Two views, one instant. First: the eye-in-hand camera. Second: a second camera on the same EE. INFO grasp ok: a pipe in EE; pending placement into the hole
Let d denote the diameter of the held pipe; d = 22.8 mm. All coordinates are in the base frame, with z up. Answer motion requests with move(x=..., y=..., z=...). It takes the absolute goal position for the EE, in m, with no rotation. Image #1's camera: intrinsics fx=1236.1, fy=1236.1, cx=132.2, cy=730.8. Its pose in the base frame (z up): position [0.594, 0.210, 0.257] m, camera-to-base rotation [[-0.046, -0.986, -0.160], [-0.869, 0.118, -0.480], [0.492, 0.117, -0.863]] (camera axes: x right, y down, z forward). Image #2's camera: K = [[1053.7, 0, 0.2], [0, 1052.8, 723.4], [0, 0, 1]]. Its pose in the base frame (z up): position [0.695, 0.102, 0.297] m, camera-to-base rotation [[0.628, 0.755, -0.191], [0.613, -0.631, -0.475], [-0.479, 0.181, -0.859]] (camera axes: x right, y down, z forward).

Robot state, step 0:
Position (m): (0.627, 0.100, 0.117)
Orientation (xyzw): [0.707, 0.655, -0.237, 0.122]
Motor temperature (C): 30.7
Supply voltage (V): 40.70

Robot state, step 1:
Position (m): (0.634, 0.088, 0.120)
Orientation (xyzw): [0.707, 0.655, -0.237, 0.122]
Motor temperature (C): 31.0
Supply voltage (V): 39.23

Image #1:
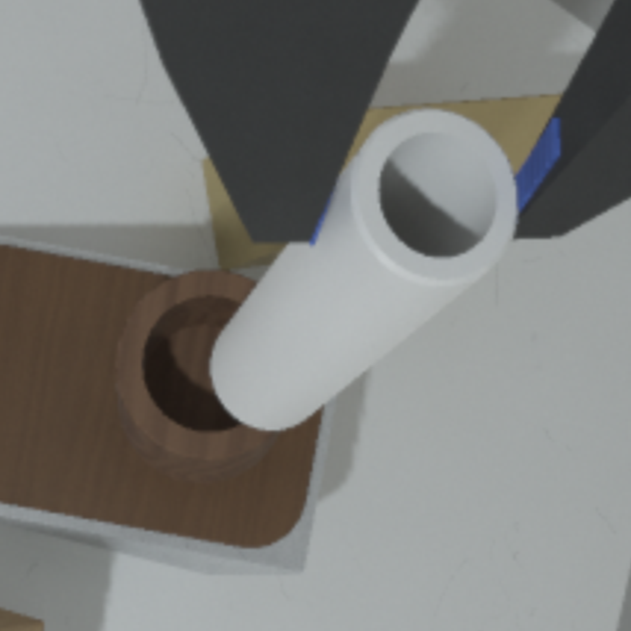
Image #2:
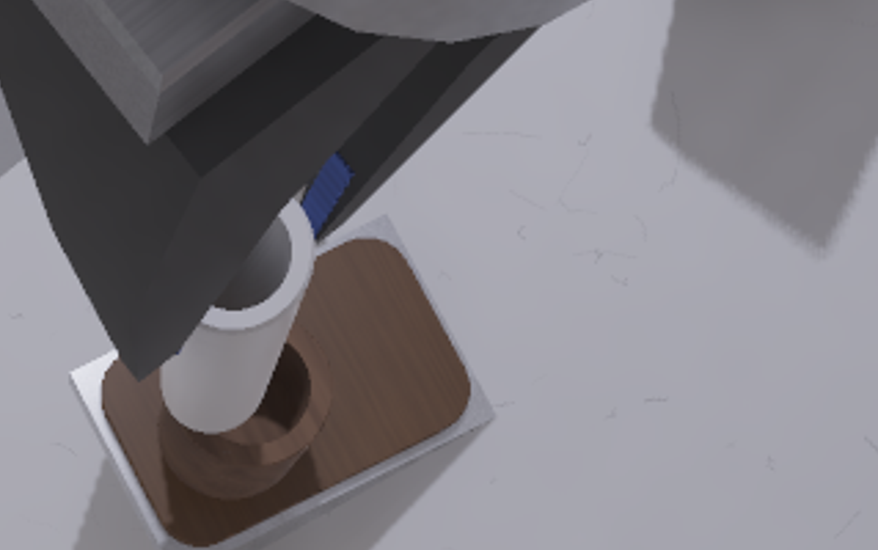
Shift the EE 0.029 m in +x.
move(x=0.663, y=0.088, z=0.120)
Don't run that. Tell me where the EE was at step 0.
(0.627, 0.100, 0.117)
